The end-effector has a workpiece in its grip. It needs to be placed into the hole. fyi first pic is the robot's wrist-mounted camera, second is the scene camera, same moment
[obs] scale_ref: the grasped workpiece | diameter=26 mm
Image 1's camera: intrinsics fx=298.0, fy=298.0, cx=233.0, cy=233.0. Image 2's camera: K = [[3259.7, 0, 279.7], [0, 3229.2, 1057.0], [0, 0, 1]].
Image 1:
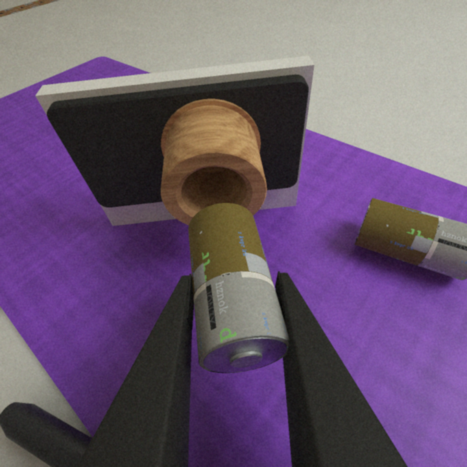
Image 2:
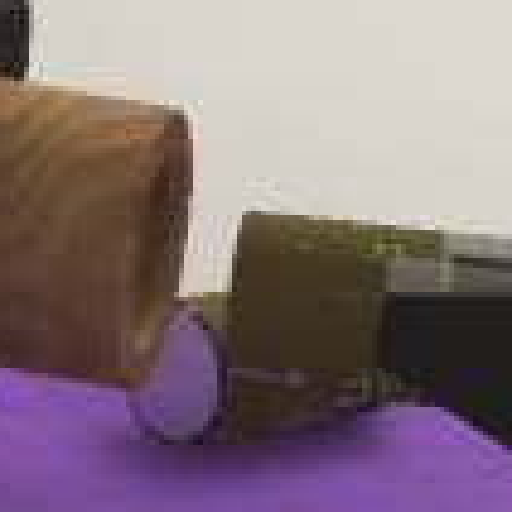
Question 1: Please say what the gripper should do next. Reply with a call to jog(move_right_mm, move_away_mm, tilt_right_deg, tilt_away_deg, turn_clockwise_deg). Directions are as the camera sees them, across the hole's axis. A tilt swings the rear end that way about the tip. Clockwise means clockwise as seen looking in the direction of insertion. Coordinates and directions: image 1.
jog(-2.0, -5.1, -4, 3, 0)
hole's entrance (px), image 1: (214, 196)
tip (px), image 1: (221, 227)
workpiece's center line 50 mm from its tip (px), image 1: (245, 357)
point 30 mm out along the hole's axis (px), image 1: (218, 257)
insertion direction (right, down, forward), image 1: [-0.08, -0.77, 0.63]
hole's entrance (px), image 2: (158, 252)
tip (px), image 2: (236, 297)
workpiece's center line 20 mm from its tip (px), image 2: (368, 312)
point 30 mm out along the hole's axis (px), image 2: (353, 286)
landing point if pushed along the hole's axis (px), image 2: (157, 283)
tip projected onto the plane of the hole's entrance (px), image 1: (220, 205)
